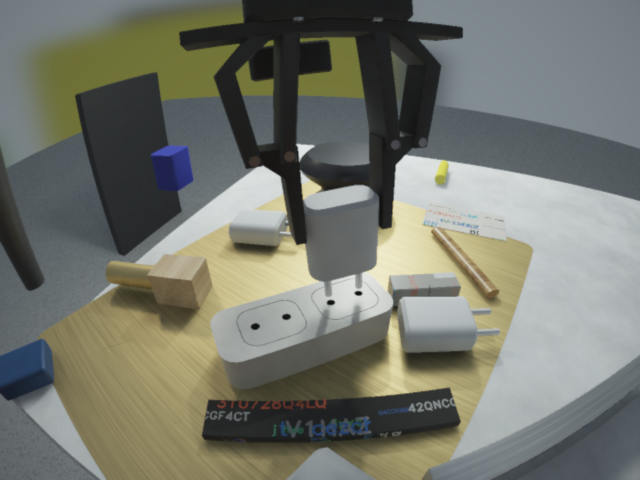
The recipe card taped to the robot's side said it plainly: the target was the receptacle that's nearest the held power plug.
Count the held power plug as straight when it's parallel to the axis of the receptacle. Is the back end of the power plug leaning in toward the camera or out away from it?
toward
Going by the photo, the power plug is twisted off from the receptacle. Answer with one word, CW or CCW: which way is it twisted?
CW
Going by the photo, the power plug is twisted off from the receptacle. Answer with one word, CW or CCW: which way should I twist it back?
CCW
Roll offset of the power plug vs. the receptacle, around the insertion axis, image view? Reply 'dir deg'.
cw 9
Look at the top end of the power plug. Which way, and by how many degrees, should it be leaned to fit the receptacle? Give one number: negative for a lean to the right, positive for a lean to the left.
-3°
